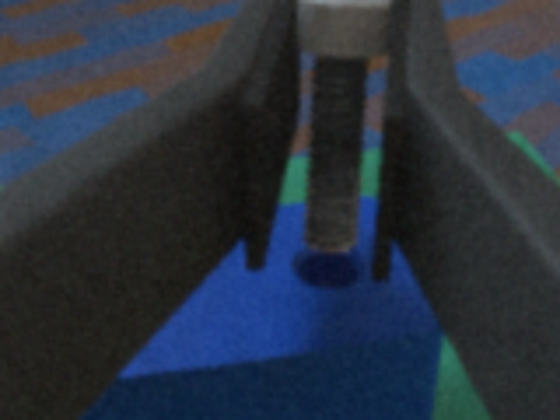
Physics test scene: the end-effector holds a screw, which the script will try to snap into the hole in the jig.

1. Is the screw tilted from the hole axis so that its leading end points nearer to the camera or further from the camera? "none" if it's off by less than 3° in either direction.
Nearer
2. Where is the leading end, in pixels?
(329,242)
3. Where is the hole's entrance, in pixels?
(328,265)
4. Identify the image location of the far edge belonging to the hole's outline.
(329,246)
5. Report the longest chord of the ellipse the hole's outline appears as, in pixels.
61 px
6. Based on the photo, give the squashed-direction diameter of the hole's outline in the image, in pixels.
38 px
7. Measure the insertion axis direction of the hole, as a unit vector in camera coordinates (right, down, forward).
[-0.07, 0.91, 0.41]
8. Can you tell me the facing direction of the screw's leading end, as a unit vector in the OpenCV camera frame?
[-0.07, 0.99, 0.14]
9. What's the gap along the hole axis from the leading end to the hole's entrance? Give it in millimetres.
5 mm
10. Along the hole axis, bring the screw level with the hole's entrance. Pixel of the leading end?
(328,268)
